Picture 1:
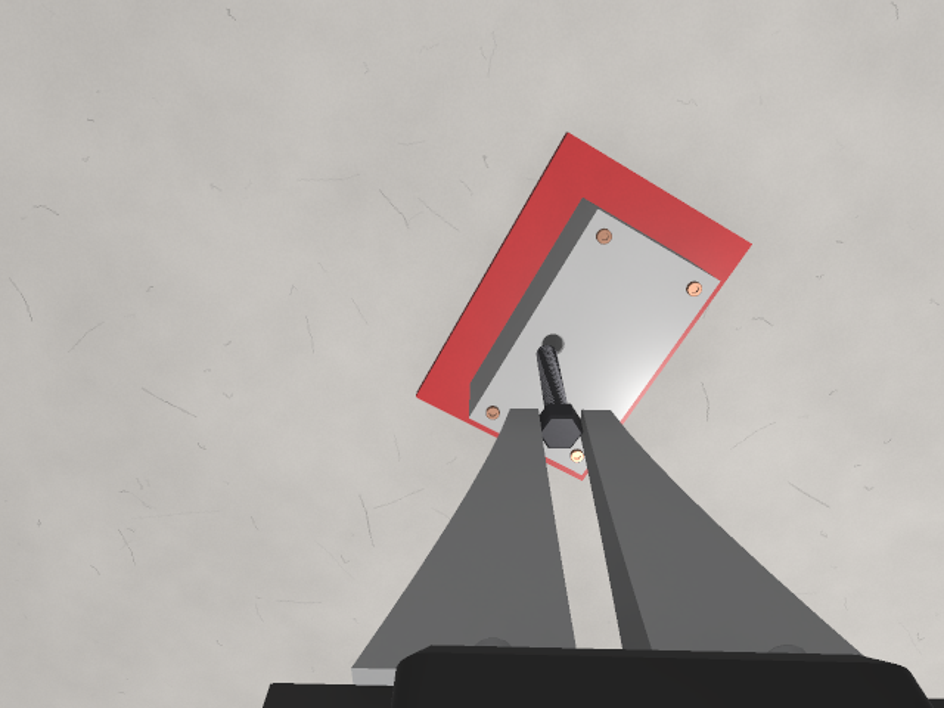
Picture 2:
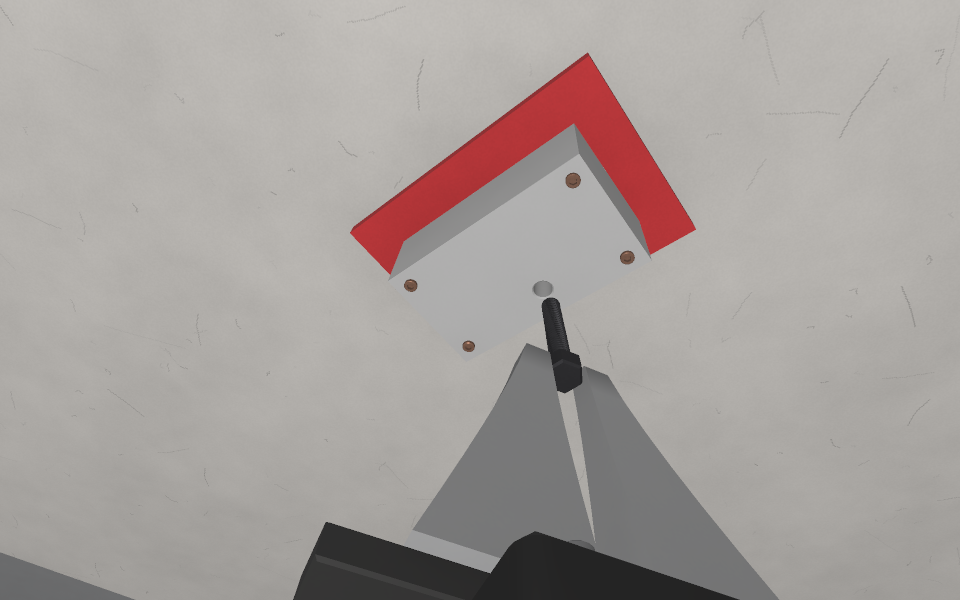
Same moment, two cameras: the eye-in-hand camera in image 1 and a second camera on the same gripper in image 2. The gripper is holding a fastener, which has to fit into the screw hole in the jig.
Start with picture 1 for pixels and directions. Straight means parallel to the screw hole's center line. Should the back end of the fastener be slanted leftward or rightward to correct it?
It should be slanted rightward.
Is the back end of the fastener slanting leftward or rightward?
It slants leftward.
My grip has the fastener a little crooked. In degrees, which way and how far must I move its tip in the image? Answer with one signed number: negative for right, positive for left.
3°
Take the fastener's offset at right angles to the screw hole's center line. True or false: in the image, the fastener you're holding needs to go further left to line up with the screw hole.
False
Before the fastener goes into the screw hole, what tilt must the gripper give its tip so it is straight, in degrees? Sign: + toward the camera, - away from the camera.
-7°
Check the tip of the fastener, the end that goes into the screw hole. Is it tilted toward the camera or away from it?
Toward the camera
